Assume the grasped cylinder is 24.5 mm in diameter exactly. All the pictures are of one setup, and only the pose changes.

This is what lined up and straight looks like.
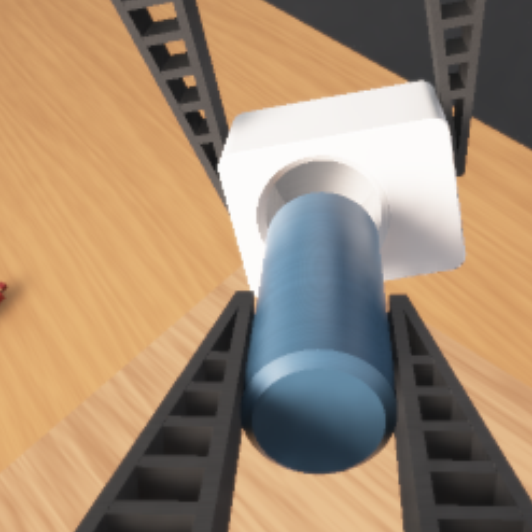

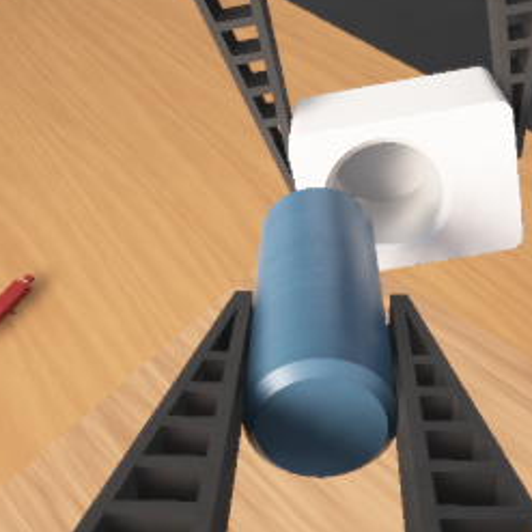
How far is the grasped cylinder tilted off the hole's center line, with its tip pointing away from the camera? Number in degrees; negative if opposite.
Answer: -3
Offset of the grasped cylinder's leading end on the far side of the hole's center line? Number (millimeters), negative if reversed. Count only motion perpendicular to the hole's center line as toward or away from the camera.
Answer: -1.1
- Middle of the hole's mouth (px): (387, 198)
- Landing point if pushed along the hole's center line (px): (318, 198)

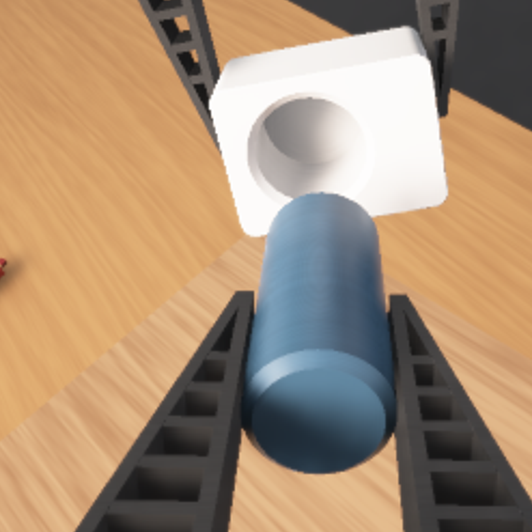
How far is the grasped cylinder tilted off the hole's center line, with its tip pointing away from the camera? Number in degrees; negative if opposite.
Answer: 0
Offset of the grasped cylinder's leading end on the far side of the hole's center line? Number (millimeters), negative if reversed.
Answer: +10.1
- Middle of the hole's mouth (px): (310, 154)
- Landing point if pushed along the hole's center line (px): (323, 193)

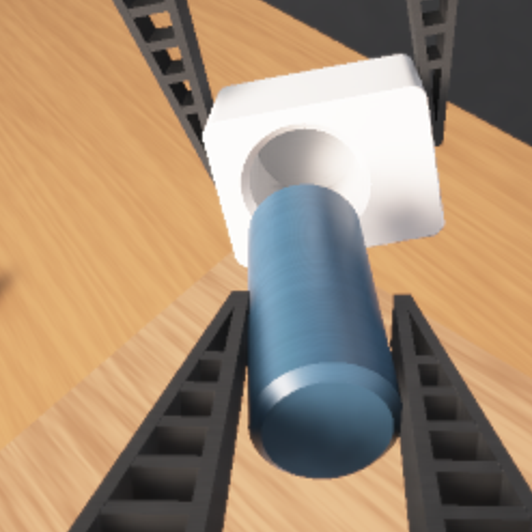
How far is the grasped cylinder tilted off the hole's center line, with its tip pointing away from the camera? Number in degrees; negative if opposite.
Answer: -4
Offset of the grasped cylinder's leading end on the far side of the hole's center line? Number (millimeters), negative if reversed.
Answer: +2.0
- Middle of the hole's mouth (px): (305, 185)
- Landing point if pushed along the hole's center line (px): (305, 193)

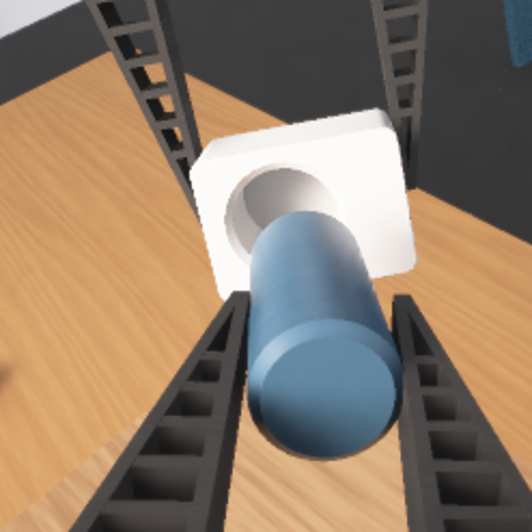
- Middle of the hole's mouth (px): (285, 222)
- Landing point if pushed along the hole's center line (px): (308, 223)

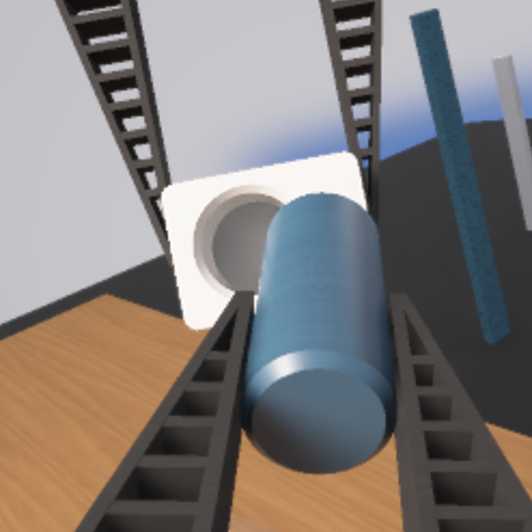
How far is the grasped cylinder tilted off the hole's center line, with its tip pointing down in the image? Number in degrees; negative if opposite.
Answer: -30
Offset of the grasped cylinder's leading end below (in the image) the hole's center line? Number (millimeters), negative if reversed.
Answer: +0.5
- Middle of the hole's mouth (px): (252, 243)
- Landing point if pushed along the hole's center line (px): (320, 245)

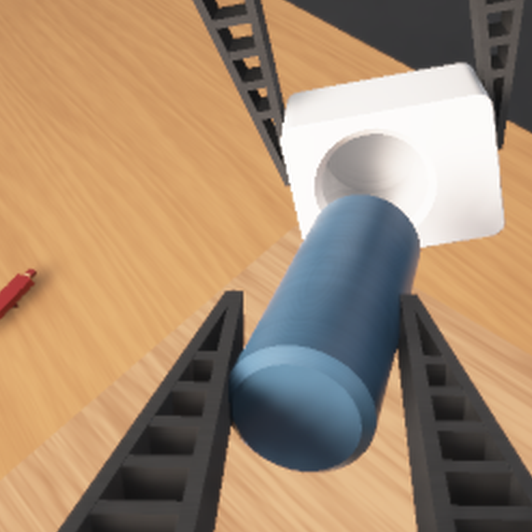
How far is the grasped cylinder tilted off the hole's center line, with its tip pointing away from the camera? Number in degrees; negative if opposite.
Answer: +2
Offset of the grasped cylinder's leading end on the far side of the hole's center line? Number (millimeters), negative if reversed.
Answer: -0.6
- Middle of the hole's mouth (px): (375, 187)
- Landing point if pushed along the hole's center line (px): (361, 186)

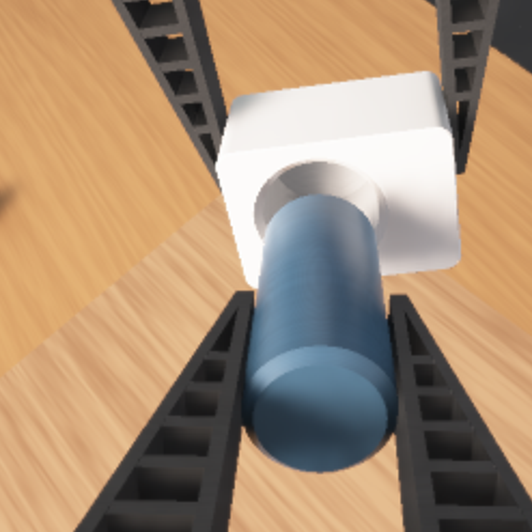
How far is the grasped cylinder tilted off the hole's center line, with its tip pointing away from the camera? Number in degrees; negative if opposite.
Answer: +10
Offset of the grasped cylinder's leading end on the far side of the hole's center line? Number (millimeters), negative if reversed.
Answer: -0.3
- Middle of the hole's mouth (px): (321, 217)
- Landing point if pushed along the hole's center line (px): (321, 215)
